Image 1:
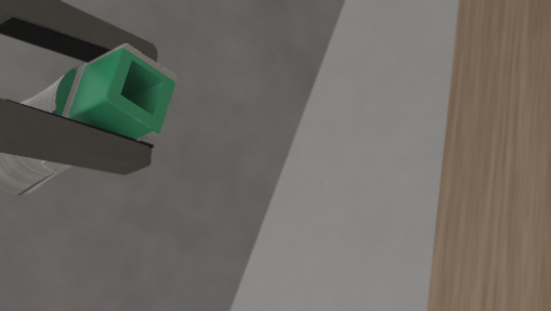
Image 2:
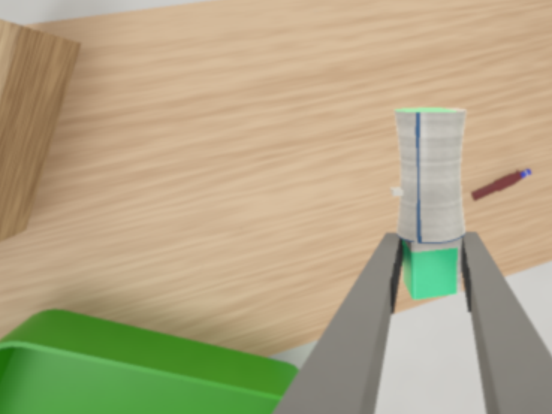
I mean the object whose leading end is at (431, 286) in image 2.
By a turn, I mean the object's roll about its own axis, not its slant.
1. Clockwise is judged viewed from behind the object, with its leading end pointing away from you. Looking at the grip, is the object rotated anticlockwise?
yes
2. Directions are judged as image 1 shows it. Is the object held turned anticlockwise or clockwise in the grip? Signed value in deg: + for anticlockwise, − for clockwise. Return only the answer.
-15
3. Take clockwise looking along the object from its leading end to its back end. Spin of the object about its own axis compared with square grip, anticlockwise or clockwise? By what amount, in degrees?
clockwise, 15°
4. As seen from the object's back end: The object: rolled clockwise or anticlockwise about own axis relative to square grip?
anticlockwise
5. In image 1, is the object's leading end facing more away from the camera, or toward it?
toward
